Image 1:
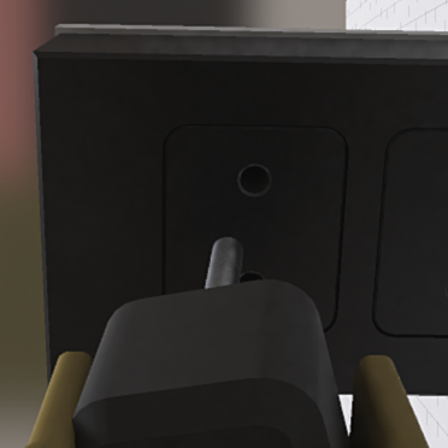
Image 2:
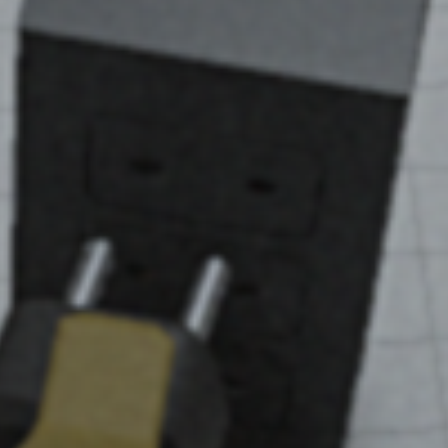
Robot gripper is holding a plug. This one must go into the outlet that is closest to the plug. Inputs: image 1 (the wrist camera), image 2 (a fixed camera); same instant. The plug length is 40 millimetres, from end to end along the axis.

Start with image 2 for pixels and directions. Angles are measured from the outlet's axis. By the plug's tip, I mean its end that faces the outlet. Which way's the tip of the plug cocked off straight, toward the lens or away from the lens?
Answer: Away
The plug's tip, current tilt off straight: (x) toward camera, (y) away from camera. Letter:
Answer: y
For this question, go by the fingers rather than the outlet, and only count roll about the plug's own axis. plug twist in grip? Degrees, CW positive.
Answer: -16°
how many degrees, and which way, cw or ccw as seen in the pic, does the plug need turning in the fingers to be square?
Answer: 16° cw
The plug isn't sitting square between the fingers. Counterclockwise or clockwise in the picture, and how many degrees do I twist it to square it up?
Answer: Clockwise, 16°
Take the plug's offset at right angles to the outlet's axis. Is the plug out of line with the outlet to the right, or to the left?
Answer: left
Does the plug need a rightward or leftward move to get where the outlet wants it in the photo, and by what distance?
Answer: Rightward, 5 mm
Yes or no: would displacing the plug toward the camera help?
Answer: No
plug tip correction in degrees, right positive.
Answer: -9
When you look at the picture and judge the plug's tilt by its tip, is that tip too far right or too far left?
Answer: The tip is too far right.
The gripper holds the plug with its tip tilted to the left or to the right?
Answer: The tip is tilted to the right.
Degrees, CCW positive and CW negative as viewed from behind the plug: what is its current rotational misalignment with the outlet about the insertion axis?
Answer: 15°
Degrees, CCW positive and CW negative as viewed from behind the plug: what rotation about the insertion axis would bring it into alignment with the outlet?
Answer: -15°
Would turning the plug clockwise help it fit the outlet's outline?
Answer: Yes.
